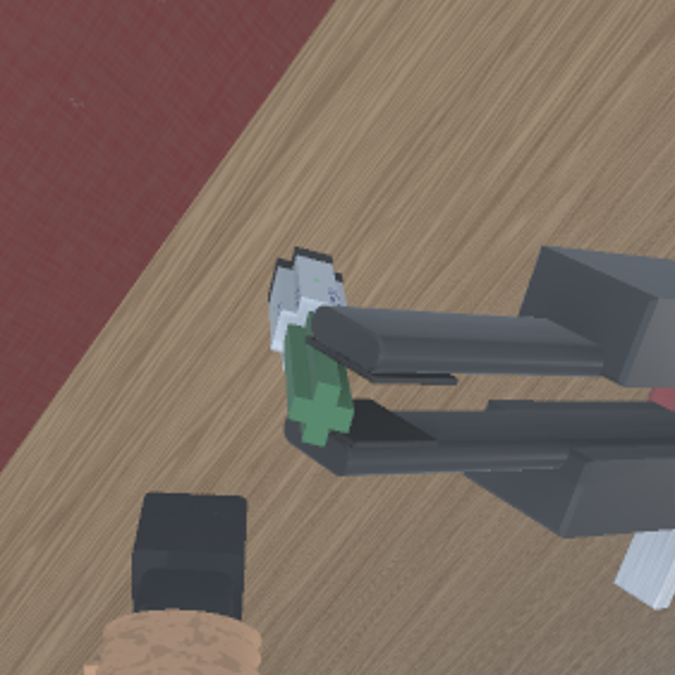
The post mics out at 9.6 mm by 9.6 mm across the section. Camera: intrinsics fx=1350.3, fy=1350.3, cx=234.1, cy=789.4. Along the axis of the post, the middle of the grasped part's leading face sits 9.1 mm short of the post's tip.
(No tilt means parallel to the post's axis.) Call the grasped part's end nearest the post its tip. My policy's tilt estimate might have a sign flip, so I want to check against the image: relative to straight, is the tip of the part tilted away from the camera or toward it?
The tip is tilted toward the camera.

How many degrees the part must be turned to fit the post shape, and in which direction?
11.4° clockwise

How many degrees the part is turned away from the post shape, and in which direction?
11.4° counterclockwise

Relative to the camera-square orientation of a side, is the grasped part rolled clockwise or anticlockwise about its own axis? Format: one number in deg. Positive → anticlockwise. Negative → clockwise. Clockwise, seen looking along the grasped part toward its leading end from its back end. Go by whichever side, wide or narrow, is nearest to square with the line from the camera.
5.8

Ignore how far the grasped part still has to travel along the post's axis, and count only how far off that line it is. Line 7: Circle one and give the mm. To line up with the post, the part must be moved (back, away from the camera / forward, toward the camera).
Forward, toward the camera, 16.8 mm

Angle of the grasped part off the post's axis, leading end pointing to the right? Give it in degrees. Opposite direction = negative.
1.4

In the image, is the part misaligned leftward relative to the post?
Yes
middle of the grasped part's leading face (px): (195, 540)
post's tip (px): (321, 414)
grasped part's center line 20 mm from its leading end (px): (186, 602)
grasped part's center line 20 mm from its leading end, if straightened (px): (189, 595)
